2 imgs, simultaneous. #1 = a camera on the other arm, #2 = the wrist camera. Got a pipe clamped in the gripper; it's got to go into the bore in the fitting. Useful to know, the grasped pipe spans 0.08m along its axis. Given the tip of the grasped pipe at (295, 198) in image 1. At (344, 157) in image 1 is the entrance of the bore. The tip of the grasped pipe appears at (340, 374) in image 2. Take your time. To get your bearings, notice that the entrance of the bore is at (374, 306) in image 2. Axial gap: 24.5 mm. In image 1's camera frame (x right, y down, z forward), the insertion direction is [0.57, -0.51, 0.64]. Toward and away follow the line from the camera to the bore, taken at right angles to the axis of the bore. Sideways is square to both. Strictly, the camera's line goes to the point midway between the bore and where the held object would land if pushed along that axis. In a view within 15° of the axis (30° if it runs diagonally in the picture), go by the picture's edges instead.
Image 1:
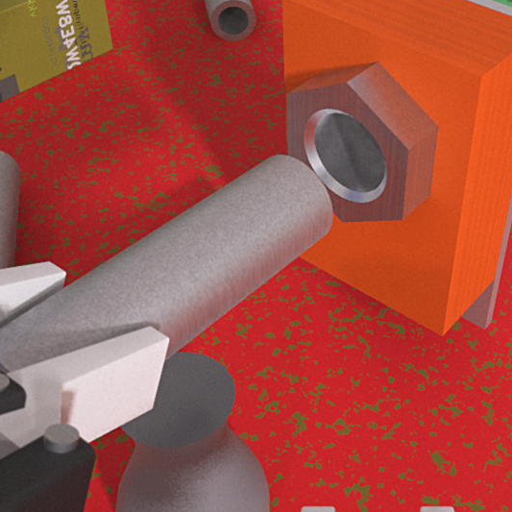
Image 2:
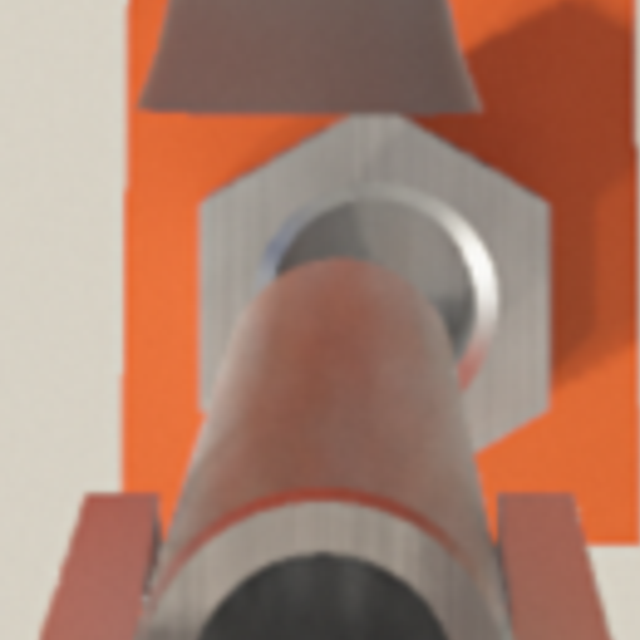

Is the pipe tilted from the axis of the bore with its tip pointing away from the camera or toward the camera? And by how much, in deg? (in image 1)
Away, 2°

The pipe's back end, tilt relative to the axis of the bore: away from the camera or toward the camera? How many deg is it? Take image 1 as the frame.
Toward, 2°

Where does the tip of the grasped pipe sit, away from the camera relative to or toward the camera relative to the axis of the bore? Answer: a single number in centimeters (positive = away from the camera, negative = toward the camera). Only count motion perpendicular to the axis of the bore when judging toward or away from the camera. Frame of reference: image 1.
-0.5

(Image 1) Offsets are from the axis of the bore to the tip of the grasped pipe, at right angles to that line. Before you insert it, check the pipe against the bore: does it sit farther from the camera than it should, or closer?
Closer

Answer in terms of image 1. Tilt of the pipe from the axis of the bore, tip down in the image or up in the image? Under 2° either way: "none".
none

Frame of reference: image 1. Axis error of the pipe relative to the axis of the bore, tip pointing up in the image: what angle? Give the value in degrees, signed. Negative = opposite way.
-1
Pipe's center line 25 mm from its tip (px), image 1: (222, 249)
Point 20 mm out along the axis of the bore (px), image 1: (295, 193)
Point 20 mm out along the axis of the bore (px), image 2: (377, 334)
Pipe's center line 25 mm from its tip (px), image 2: (336, 440)
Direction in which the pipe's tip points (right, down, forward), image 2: [0.00, 0.04, 1.00]
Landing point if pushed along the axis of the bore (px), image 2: (340, 335)
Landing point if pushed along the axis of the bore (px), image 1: (356, 152)

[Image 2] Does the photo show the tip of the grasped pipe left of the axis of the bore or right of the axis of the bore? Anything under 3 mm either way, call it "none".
Left
